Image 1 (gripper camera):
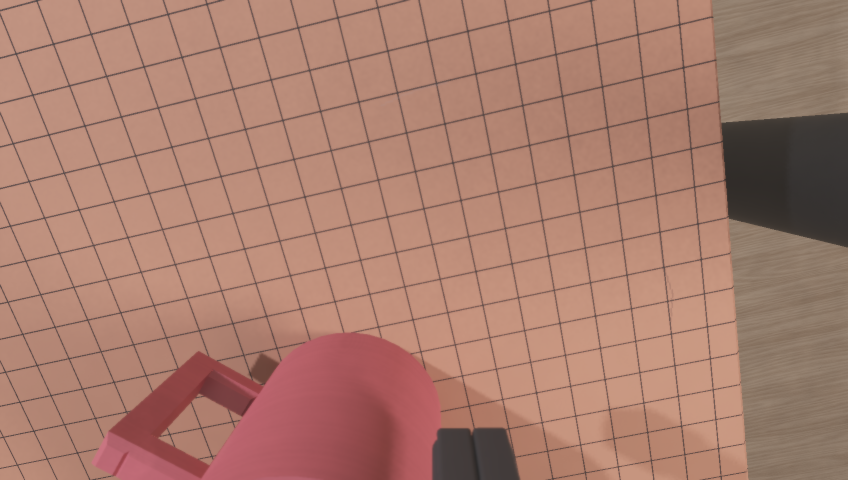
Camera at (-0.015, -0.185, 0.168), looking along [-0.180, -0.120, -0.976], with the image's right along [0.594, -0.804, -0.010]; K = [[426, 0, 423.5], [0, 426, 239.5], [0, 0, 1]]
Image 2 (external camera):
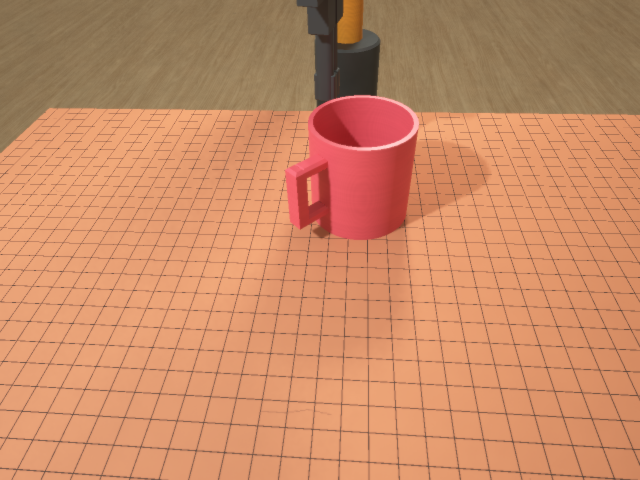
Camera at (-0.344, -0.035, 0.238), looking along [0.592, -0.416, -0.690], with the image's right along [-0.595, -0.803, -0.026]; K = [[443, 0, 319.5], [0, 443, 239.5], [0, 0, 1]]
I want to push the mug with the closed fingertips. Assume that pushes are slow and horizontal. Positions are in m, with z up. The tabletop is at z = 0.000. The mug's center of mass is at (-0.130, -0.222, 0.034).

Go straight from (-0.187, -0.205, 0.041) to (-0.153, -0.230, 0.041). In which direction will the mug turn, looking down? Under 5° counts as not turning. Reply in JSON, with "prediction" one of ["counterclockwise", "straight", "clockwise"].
{"prediction": "counterclockwise"}
